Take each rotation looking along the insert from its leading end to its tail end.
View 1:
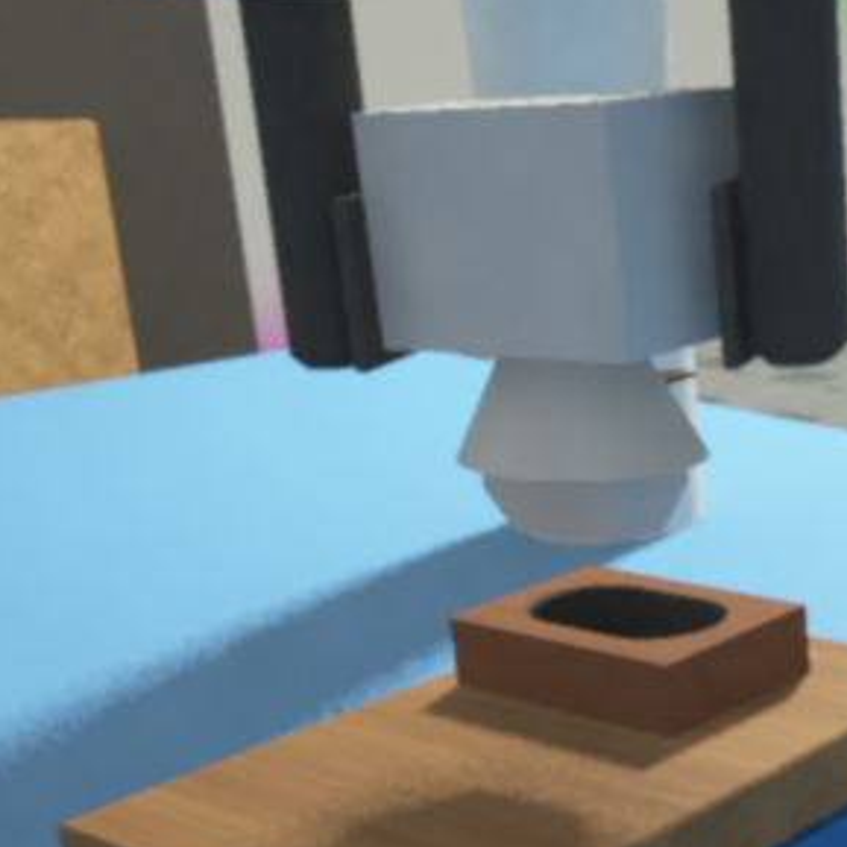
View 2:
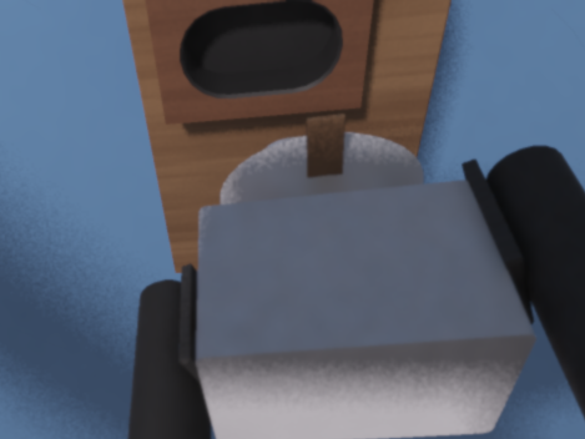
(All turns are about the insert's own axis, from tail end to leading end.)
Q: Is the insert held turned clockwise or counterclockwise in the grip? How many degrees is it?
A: 20° counterclockwise
